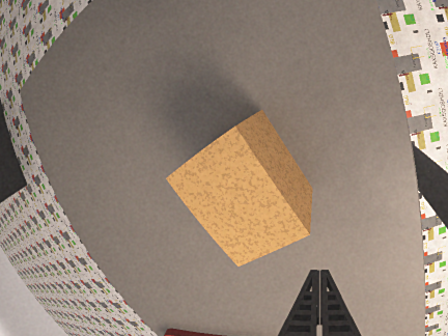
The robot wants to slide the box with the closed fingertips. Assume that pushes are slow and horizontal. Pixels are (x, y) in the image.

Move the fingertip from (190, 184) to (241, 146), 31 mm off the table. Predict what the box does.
It slides, and turns clockwise by about 50° (seen from above).
